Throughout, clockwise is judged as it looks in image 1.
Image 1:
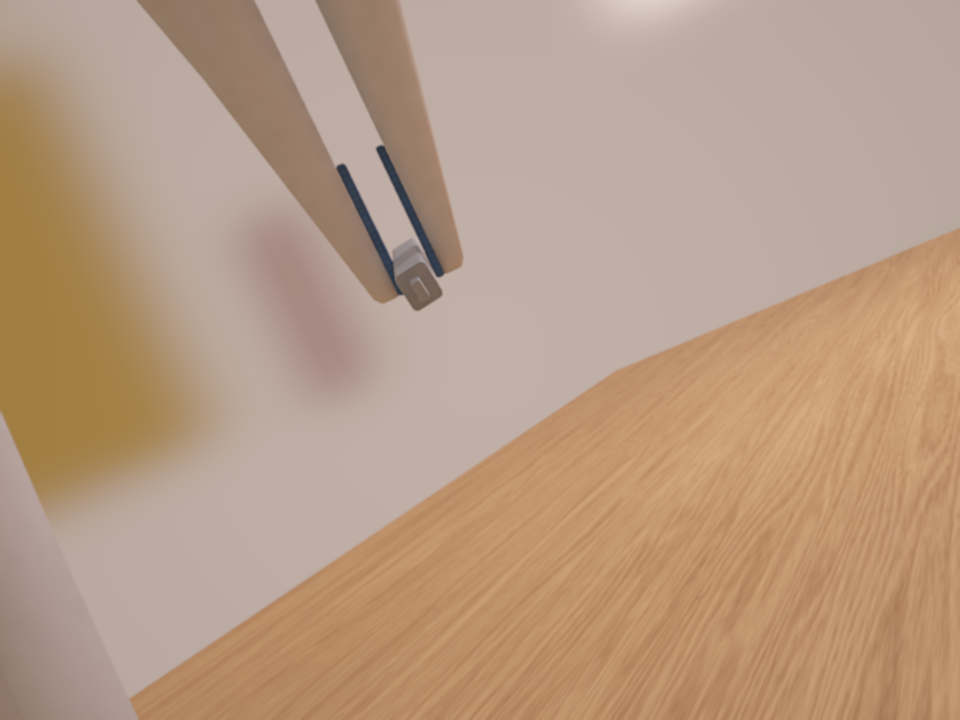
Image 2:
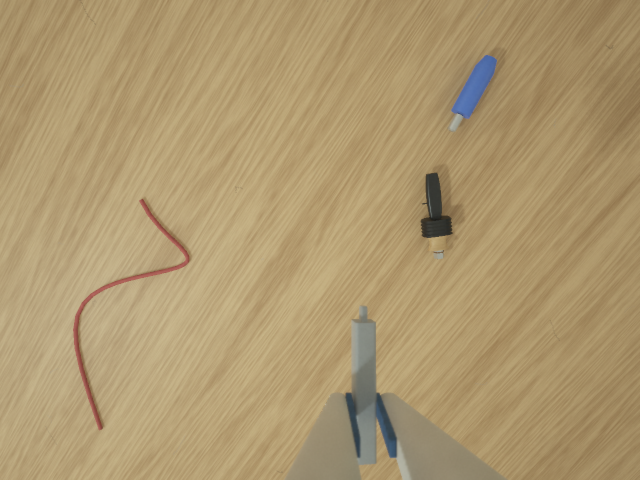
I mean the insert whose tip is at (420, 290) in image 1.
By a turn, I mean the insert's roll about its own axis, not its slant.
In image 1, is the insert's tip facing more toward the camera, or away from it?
toward

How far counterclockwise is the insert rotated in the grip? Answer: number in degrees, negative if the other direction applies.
+7
